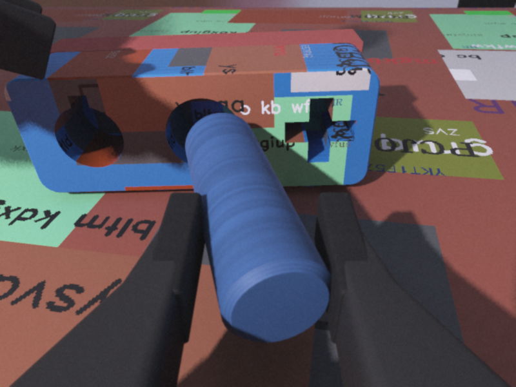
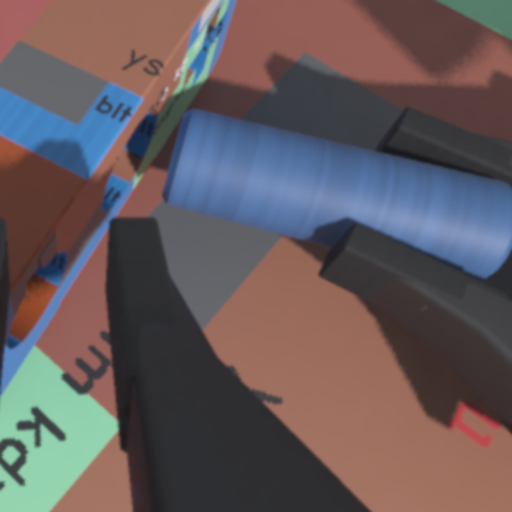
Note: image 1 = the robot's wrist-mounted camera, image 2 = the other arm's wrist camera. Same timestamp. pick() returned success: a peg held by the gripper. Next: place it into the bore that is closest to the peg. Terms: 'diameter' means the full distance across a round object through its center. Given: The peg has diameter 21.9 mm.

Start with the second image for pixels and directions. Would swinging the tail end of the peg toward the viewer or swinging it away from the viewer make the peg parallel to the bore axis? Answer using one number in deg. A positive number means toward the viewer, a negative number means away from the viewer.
7.9
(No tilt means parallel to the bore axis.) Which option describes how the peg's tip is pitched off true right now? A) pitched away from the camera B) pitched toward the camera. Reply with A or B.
B
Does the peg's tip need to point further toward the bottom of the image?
No
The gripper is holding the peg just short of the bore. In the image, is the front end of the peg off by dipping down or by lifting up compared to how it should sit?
down
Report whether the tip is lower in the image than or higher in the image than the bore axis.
higher
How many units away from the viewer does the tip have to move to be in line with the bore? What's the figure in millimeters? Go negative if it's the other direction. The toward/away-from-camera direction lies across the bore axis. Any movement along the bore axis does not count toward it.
-2.5
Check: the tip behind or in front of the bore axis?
behind
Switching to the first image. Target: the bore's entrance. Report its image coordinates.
[204, 135]
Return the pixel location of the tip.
[219, 143]
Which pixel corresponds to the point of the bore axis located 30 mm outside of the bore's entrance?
[191, 184]
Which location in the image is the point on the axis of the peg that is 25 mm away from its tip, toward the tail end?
[235, 185]
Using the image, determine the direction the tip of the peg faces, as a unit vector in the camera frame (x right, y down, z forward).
[-0.25, -0.56, 0.79]
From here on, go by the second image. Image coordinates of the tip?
[172, 155]
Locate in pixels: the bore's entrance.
[130, 161]
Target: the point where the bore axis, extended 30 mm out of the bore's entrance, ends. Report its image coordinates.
[254, 223]
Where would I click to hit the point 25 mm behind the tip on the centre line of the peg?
[285, 183]
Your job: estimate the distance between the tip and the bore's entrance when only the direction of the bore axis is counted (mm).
7.4
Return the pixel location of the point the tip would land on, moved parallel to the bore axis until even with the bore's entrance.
[143, 141]
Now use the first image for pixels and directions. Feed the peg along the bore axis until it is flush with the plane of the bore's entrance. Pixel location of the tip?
[221, 132]
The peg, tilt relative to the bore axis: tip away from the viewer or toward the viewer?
away
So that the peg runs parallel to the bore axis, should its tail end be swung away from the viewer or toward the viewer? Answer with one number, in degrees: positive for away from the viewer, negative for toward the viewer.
3.8
